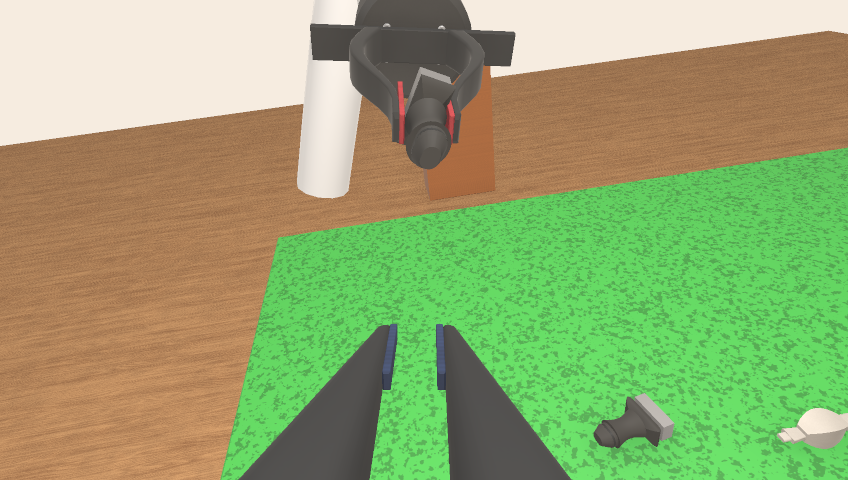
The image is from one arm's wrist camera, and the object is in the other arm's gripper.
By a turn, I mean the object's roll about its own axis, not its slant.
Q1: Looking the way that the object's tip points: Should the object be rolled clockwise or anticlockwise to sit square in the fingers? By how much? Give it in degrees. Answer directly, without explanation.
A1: 17° clockwise
